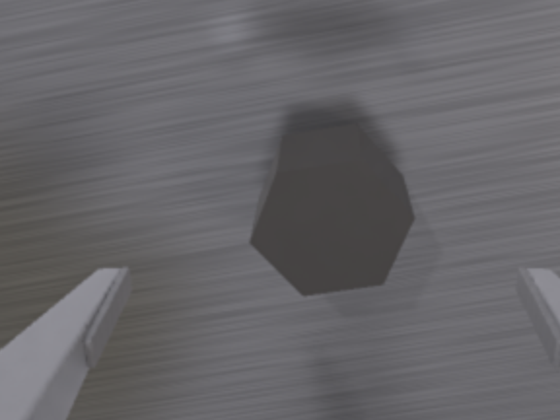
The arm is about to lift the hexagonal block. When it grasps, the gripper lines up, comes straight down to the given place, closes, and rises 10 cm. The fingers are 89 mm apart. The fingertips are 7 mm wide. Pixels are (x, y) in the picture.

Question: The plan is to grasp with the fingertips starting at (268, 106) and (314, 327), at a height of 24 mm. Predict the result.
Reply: It's held firmly, and lifts cleanly.
